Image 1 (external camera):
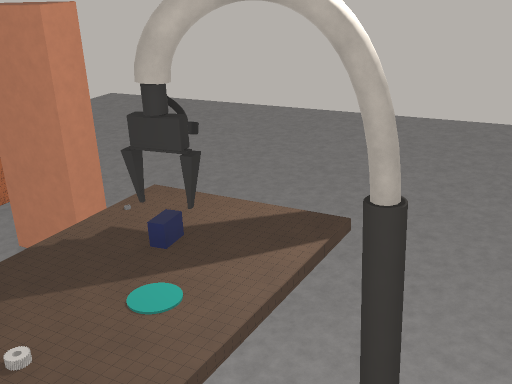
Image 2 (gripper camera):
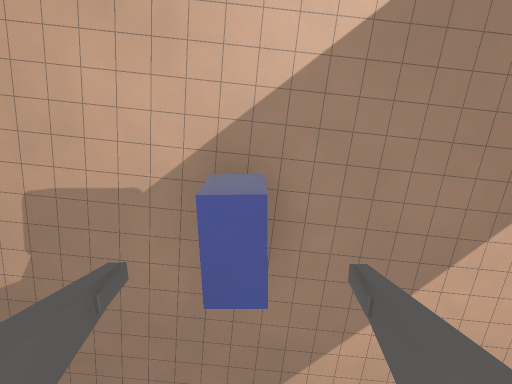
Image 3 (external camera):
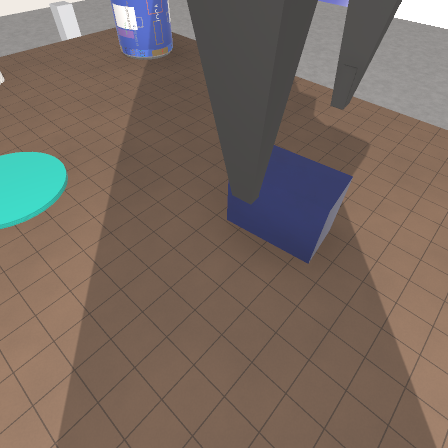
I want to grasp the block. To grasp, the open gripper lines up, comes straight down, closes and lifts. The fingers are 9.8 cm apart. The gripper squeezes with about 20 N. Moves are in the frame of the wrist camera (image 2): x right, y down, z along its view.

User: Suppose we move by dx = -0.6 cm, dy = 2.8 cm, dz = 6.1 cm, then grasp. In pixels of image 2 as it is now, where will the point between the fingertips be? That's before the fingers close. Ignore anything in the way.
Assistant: (233, 289)

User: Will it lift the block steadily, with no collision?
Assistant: No
